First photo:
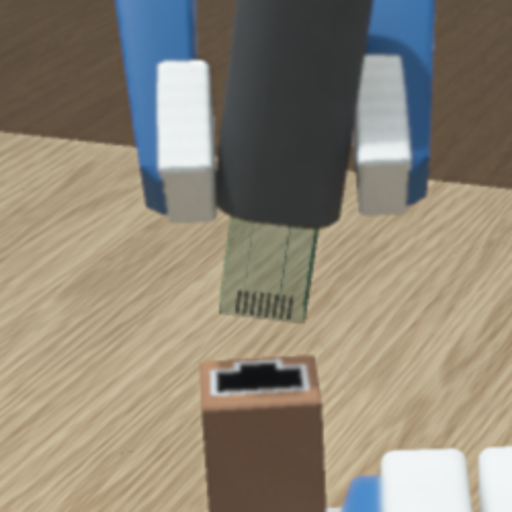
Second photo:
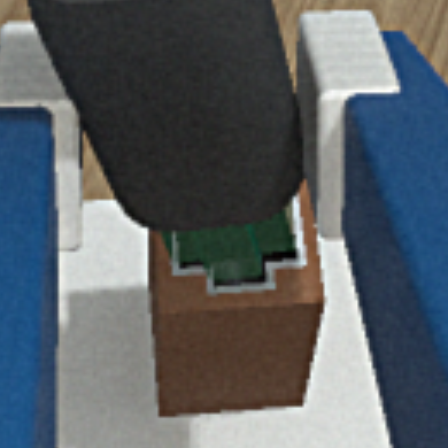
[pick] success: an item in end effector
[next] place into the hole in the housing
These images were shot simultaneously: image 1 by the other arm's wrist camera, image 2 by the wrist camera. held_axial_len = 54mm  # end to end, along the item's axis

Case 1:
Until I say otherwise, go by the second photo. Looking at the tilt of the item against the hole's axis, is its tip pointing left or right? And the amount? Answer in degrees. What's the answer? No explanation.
right, 10 degrees

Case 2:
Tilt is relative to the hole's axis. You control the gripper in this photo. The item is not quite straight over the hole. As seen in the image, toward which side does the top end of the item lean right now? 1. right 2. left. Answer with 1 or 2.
2

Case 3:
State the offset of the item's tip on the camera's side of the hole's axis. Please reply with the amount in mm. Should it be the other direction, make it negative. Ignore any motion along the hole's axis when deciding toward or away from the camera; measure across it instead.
3.3

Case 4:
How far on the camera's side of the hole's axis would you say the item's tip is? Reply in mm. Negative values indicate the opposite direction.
3.3
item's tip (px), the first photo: (261, 310)
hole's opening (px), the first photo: (259, 380)
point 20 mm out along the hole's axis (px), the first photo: (251, 244)
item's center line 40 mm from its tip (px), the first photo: (301, 26)
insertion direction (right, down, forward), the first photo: [-0.01, 0.89, 0.45]
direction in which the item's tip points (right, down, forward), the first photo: [-0.18, 0.89, 0.42]
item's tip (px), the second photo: (232, 225)
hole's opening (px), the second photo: (235, 232)
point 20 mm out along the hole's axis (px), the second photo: (244, 141)
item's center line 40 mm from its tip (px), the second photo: (159, 15)
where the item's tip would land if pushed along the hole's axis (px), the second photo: (229, 263)
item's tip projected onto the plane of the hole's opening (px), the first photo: (265, 370)
